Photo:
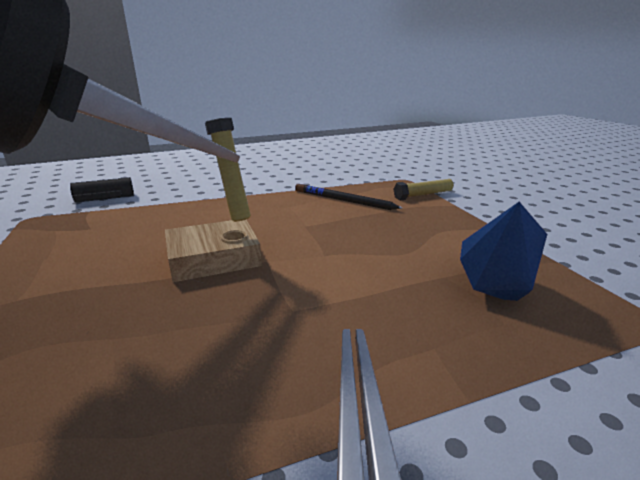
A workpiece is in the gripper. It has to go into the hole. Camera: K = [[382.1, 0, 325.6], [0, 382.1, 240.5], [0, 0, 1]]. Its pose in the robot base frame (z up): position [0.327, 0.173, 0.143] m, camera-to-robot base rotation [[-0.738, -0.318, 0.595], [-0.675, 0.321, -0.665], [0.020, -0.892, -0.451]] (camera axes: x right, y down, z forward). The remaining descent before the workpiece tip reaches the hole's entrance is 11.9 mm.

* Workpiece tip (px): [241, 219]
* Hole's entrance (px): [234, 235]
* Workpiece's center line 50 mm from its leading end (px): [224, 148]
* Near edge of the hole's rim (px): [234, 239]
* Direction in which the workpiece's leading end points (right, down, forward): [0.18, 0.96, 0.23]
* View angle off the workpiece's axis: 83°
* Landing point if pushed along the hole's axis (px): [242, 234]
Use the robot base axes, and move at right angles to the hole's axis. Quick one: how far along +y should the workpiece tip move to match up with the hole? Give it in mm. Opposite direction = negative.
5
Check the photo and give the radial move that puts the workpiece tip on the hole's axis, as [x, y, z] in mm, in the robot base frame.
[4.2, 4.5, 0.0]
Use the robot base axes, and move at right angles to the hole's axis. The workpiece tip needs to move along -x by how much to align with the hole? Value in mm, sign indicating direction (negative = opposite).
-4
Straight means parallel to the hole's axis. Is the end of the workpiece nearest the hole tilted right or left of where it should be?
right
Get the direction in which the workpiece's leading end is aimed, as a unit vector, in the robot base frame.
[-0.30, 0.04, -0.95]
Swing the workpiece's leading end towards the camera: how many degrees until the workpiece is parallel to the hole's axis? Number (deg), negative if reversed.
-16
